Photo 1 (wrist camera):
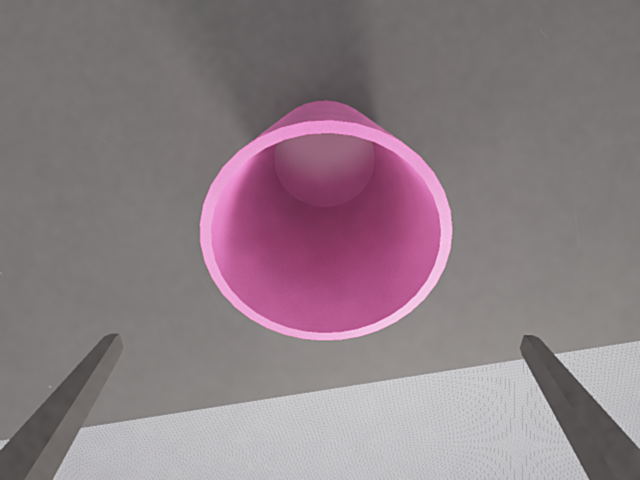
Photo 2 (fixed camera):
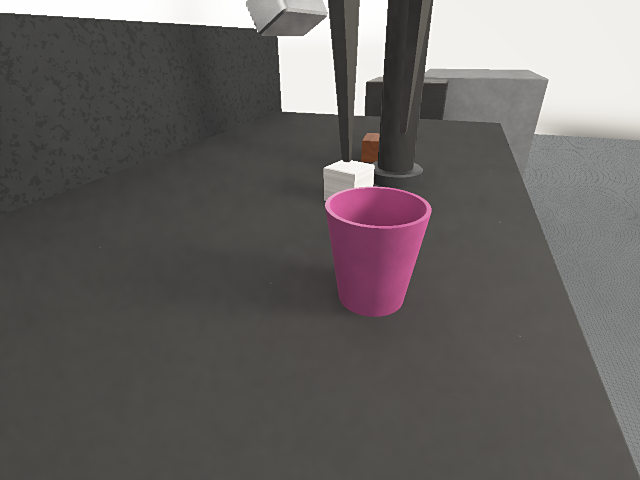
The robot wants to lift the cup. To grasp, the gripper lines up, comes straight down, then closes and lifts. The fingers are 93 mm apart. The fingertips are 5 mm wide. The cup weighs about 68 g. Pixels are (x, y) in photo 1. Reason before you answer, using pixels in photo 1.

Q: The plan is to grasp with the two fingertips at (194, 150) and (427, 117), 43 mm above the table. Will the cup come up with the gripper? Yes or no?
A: Way in: clear.
The fingers overlap it by 46 mm from their tips.
They meet a corner or a slope.
That's too steep for friction to hold.
Answer: No
